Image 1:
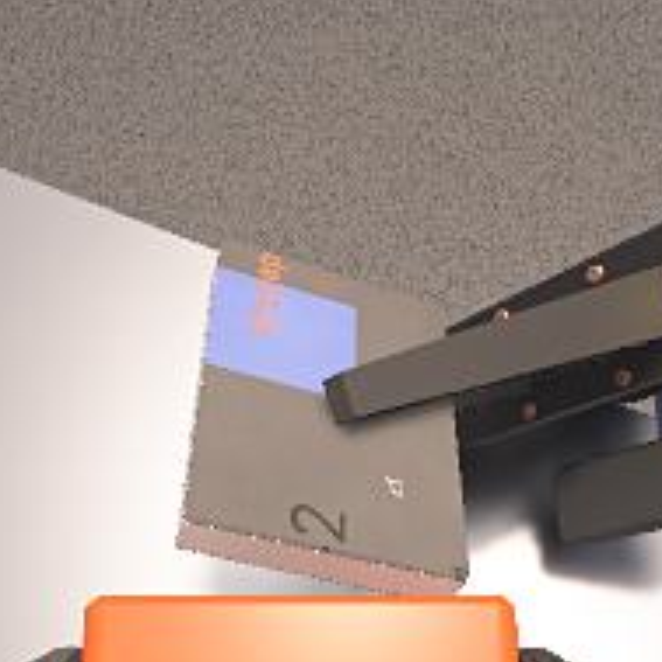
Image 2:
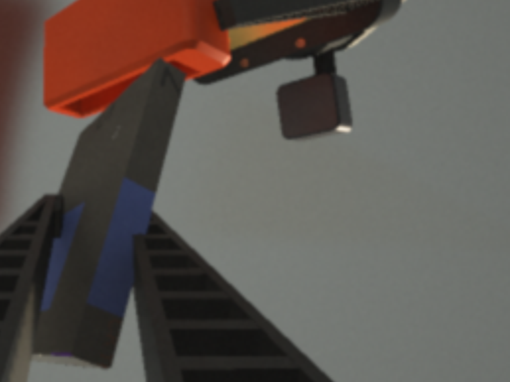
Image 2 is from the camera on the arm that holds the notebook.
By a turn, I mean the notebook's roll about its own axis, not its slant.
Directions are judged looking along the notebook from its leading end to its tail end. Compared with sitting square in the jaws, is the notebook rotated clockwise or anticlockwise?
anticlockwise

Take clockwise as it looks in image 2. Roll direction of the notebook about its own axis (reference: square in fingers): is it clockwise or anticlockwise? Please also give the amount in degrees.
clockwise, 27 degrees

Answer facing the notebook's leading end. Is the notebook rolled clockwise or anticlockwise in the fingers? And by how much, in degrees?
anticlockwise, 27 degrees
